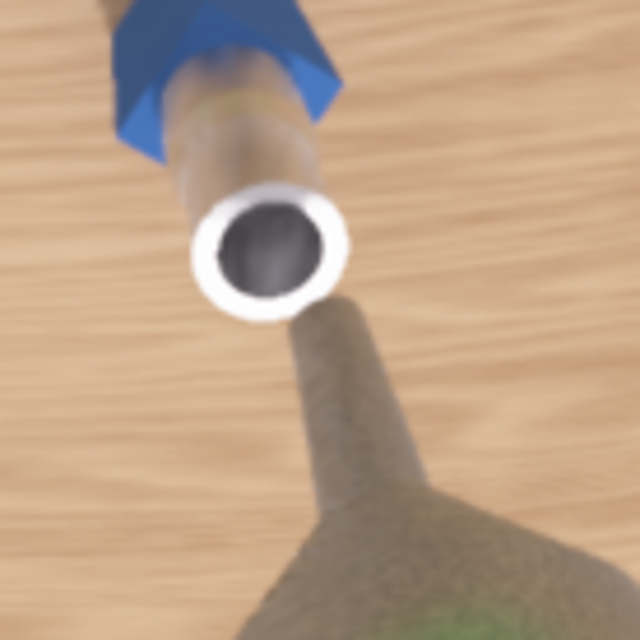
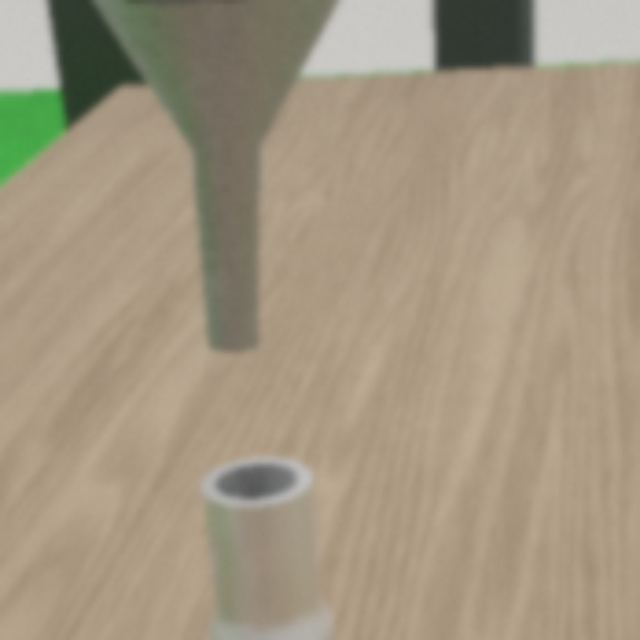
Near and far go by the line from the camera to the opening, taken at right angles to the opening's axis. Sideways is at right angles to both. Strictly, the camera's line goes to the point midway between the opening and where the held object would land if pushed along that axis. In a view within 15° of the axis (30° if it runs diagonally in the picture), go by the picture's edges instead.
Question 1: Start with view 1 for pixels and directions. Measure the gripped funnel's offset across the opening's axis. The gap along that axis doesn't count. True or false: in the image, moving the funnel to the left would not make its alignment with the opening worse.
True
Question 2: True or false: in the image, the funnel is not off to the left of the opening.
True
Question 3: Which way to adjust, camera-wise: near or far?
Far.
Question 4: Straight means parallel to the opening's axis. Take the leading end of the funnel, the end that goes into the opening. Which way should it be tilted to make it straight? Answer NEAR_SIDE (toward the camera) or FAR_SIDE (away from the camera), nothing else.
FAR_SIDE
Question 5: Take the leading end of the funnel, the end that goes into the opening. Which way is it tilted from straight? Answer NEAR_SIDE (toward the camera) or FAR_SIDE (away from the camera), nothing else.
NEAR_SIDE
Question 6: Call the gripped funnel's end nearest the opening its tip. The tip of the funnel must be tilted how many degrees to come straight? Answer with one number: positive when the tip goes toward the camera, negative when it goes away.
-3.3°
